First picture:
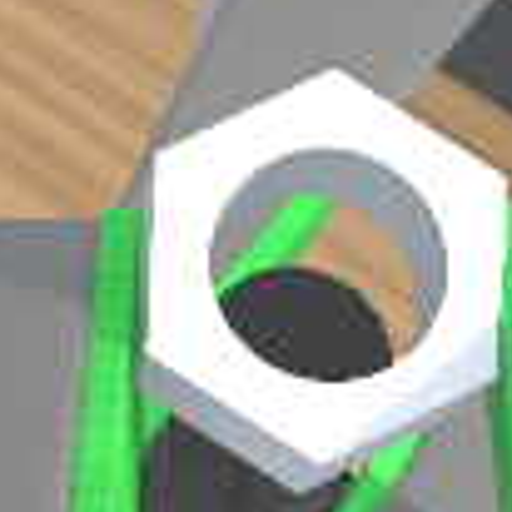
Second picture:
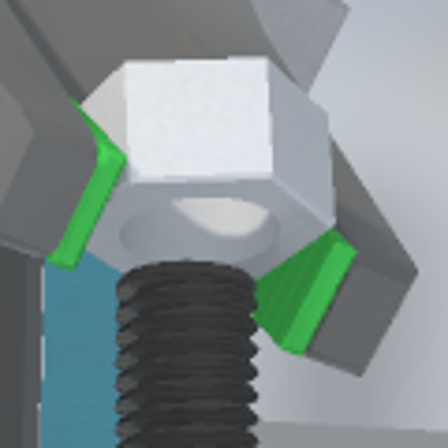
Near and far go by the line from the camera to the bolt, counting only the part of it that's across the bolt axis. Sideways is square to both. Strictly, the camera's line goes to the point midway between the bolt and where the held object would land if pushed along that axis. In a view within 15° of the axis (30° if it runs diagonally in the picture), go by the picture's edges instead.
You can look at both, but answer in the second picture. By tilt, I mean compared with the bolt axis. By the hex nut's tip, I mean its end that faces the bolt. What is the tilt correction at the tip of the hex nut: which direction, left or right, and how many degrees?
Left, 2°

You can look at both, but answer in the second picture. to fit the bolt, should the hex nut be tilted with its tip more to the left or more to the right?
left

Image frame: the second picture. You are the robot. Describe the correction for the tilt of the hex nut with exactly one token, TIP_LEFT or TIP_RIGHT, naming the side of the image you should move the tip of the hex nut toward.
TIP_LEFT

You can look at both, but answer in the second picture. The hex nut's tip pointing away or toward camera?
toward

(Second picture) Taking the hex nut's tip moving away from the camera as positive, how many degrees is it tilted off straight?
-6°

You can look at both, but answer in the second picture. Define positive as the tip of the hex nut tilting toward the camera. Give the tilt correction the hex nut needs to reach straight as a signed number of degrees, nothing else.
-6

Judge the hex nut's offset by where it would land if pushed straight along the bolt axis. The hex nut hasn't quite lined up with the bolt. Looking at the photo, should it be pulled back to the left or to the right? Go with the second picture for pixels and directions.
It should be pulled back to the left.

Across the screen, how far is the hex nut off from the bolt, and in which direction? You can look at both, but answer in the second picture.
1 mm to the right

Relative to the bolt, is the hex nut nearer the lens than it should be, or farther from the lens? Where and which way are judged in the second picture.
Nearer

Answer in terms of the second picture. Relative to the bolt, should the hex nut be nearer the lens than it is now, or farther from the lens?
Farther
